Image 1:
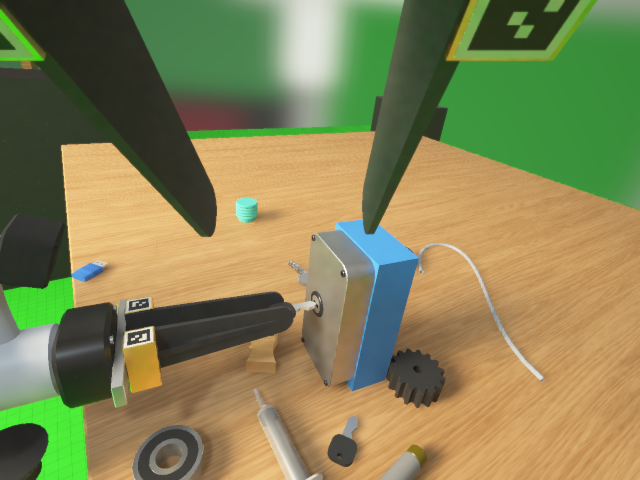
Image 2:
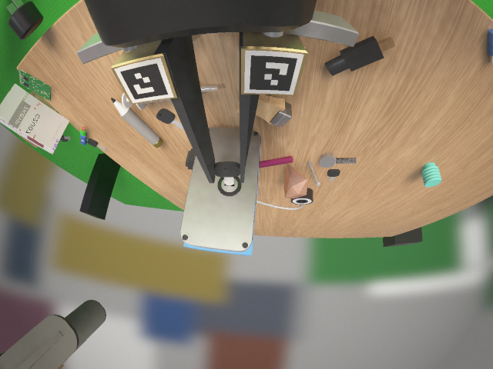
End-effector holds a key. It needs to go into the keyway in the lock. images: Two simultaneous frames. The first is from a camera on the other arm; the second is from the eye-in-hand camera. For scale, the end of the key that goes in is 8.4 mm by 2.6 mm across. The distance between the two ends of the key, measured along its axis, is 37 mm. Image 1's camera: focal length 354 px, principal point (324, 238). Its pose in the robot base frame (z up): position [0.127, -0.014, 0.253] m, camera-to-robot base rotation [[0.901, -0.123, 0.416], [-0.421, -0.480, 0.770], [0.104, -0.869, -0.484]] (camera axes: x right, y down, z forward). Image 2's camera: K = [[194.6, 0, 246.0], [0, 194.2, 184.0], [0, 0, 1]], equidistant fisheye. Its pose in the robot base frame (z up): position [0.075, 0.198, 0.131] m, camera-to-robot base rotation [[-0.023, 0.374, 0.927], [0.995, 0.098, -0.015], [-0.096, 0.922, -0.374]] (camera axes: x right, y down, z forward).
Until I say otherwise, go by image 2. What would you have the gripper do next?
Turn the key 7° clockwise, as seen from its tail end. Then push it straight in.
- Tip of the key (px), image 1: (315, 304)
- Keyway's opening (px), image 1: (315, 304)
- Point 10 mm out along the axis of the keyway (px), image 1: (304, 306)
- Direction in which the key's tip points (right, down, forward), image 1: [0.90, -0.12, 0.41]
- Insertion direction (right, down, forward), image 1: [0.90, -0.12, 0.42]
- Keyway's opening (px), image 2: (229, 184)
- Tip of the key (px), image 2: (229, 184)
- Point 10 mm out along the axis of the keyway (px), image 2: (228, 179)
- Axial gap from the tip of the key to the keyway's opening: 0.0003 m
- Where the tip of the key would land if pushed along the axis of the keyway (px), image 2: (229, 184)
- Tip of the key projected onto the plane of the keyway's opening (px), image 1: (315, 304)
